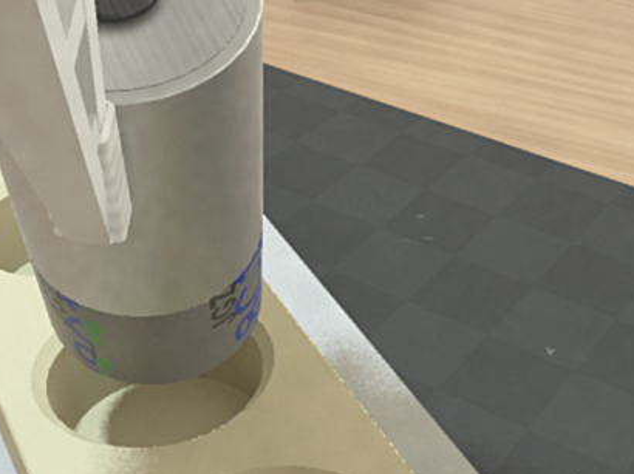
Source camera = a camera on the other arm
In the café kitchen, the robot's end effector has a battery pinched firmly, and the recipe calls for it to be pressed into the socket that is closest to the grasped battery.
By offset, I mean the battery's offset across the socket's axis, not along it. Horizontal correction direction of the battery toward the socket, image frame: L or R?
L
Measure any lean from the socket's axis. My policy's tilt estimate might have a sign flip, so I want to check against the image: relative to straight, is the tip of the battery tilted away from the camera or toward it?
The tip is tilted away from the camera.
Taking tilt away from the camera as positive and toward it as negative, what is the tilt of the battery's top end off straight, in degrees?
-20°
